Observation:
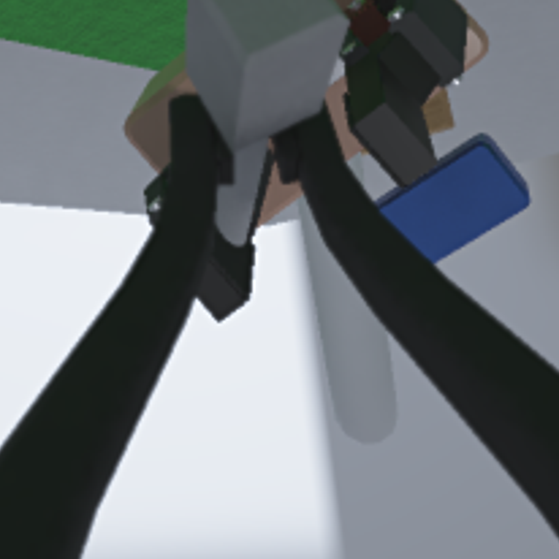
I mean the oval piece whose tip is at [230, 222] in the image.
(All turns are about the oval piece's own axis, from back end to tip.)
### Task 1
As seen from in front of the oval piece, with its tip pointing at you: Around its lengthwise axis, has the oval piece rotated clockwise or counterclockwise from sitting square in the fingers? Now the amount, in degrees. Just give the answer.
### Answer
25° clockwise

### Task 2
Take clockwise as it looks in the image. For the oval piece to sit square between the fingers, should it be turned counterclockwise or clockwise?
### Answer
Clockwise

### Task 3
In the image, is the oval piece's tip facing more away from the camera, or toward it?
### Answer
Away

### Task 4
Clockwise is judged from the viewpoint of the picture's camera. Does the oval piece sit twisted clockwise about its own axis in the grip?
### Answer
No

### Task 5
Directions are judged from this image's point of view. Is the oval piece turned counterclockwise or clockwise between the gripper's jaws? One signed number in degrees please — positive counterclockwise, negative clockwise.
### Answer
25
